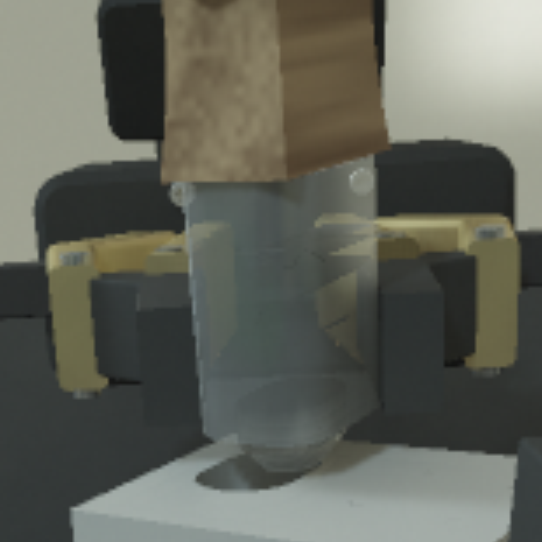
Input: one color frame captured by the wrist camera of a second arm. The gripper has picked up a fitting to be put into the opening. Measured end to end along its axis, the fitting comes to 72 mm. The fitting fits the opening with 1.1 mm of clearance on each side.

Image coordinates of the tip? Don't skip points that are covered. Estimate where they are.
(295, 459)

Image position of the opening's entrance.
(259, 469)

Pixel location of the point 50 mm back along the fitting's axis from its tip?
(273, 57)

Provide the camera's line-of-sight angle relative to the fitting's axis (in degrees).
71°

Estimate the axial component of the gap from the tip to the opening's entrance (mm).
0 mm

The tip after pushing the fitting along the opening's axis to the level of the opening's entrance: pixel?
(295, 463)

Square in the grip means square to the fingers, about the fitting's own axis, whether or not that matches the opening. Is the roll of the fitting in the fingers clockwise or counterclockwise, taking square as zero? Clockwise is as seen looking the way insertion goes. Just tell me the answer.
Clockwise

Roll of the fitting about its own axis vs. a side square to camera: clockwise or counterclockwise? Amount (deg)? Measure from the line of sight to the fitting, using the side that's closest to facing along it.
Clockwise, 30°

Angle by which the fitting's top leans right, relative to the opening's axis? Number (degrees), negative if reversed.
-1

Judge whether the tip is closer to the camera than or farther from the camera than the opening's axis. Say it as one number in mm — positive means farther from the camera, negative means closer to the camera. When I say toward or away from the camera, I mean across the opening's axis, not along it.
2
